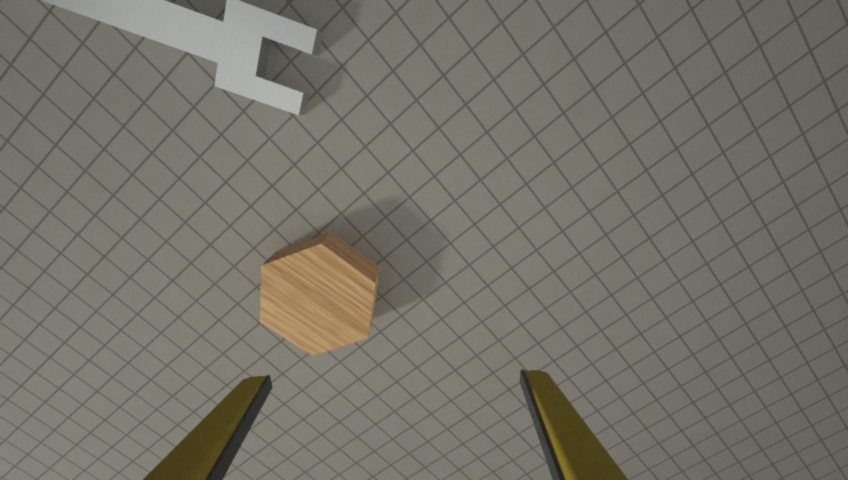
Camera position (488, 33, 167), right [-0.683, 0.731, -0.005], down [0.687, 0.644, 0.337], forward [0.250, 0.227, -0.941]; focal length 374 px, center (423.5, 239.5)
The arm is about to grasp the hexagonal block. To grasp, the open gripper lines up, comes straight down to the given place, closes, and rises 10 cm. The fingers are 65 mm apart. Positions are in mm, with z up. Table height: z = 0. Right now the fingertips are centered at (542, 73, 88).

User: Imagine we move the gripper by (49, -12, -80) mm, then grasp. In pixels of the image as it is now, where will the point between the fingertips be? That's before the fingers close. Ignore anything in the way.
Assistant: (322, 313)

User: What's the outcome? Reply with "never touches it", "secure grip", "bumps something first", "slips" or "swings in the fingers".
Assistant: secure grip

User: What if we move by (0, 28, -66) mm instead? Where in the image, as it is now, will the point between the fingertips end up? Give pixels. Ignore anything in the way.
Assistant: (453, 311)

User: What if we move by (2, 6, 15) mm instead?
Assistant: (402, 443)
